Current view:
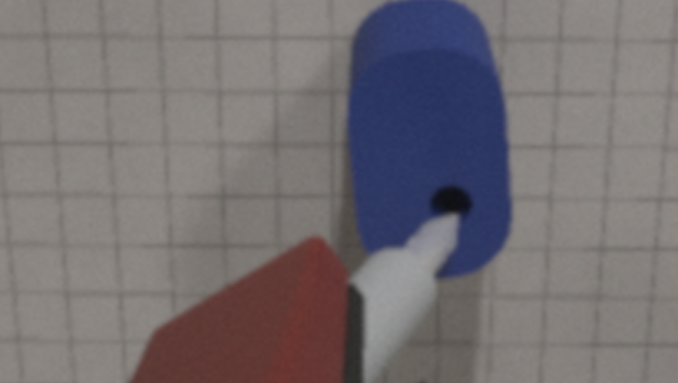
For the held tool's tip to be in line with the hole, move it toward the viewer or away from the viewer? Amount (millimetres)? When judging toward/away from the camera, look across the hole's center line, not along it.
Toward, 1.6 mm
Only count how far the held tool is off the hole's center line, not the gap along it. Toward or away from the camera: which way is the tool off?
Away from the camera
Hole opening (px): x=450, y=205
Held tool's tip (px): x=455, y=216
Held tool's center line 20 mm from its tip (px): x=406, y=275
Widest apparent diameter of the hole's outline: 43 px
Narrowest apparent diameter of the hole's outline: 40 px
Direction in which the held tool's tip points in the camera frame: [0.35, -0.35, 0.87]
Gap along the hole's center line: 0.3 mm
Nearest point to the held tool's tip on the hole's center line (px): x=451, y=206
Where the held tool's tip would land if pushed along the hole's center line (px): x=455, y=215
